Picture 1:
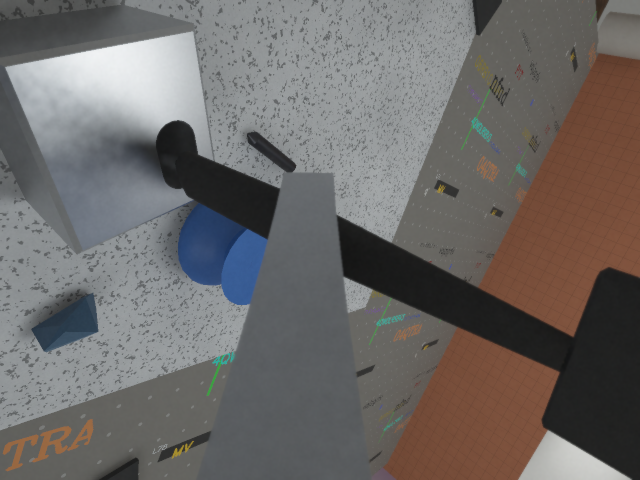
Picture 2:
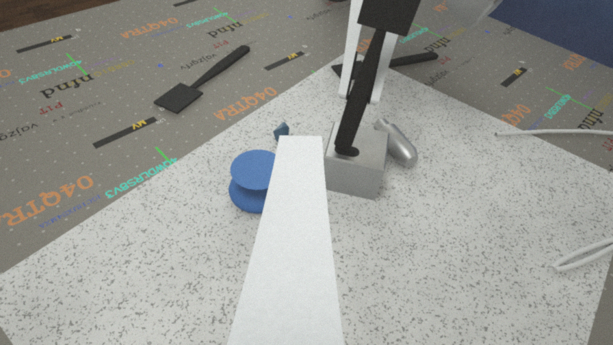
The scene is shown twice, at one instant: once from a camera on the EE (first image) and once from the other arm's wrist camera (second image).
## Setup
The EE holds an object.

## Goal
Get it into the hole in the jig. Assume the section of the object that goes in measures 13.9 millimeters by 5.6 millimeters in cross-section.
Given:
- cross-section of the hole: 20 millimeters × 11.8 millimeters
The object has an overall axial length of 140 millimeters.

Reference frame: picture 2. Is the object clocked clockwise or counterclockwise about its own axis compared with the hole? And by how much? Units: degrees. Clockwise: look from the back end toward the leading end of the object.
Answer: 0°
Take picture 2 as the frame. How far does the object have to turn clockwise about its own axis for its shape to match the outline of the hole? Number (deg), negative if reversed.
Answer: 0
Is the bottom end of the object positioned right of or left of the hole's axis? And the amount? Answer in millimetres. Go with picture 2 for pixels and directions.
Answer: left, 4.6 mm
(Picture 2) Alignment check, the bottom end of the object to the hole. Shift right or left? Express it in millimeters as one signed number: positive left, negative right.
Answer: -4.6
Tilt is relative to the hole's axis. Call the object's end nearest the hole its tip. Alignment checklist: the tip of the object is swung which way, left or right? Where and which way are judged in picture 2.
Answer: left
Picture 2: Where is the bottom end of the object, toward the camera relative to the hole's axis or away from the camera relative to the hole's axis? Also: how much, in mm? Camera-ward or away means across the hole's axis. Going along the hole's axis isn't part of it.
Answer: away, 0.3 mm
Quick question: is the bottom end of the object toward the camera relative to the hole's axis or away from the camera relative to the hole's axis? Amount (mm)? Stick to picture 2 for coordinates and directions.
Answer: away, 0.3 mm
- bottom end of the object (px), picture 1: (182, 171)
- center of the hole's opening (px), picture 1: (179, 155)
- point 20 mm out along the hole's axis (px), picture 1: (223, 181)
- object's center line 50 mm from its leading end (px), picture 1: (309, 232)
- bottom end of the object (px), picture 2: (341, 148)
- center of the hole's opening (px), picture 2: (346, 150)
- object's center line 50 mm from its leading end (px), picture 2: (358, 97)
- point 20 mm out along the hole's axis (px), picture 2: (350, 131)
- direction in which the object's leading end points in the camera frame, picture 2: [-0.16, 0.64, 0.75]
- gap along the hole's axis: 0.6 mm
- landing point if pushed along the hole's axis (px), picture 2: (341, 149)
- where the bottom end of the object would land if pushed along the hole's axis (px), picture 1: (181, 170)
